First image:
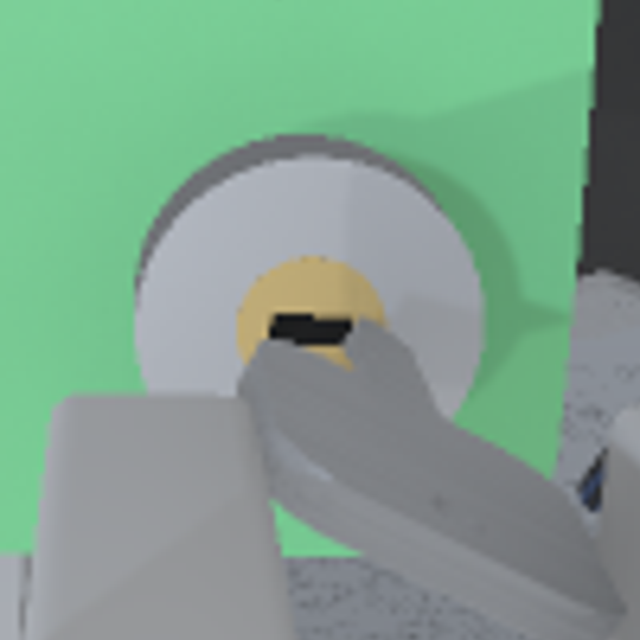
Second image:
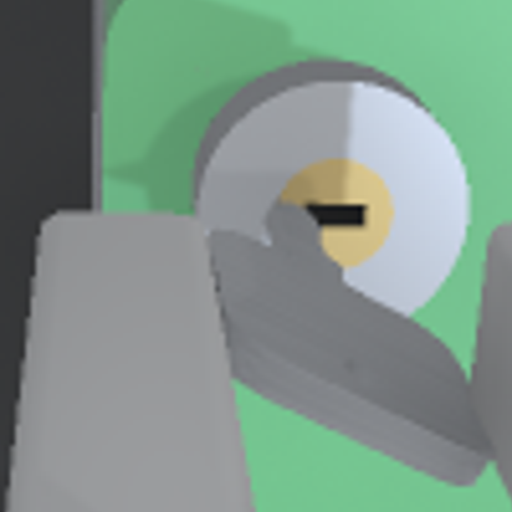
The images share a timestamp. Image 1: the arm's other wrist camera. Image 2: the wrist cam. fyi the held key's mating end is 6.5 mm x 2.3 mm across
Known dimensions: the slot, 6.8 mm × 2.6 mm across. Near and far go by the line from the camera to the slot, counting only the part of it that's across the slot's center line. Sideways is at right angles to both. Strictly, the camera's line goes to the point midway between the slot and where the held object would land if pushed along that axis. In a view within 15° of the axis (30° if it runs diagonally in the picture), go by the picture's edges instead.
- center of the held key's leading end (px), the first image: (365, 332)
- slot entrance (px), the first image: (311, 329)
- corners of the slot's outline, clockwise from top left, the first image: (270, 314), (352, 315), (351, 345), (269, 344)
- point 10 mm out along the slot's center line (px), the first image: (323, 368)
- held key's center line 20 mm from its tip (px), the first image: (398, 415)
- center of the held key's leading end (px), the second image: (292, 214)
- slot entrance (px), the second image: (334, 215)
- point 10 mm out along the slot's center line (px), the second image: (349, 249)
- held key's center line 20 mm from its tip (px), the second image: (318, 287)
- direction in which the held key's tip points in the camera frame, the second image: [0.00, -0.39, 0.92]
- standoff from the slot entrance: 0.02 cm
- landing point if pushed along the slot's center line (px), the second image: (292, 213)
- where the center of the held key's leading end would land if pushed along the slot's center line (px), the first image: (364, 331)

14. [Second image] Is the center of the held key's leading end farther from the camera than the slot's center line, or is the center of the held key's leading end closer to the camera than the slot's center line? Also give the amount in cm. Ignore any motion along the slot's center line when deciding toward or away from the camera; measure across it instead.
0.19 cm closer

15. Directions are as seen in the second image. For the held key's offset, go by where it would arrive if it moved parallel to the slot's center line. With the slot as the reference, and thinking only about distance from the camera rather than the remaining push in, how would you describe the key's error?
Closer to the camera than the target

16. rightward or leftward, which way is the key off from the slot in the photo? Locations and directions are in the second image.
leftward

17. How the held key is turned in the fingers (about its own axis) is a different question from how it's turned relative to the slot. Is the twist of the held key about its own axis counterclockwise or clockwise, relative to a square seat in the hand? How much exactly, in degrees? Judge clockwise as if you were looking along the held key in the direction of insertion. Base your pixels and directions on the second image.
26° clockwise

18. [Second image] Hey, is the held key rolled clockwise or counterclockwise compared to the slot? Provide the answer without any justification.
clockwise

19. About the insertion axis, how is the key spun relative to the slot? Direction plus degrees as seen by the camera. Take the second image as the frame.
CW 26°
